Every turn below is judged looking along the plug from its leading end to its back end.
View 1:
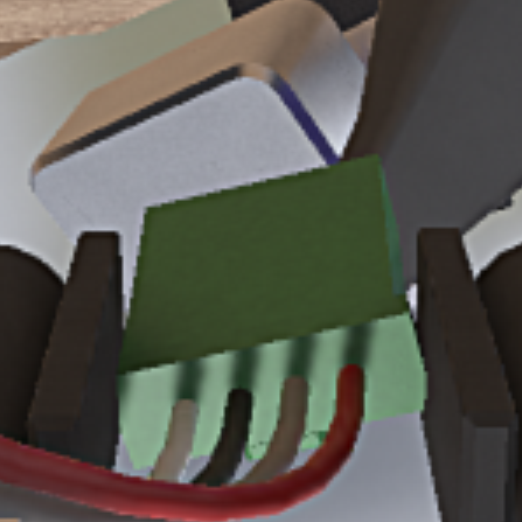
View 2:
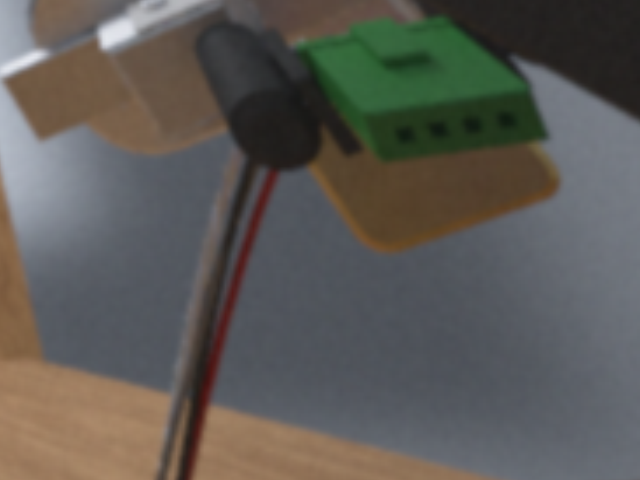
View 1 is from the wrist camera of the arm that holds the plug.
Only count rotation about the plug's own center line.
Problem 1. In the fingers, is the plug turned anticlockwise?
no
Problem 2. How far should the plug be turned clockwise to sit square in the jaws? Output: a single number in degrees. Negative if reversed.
-14
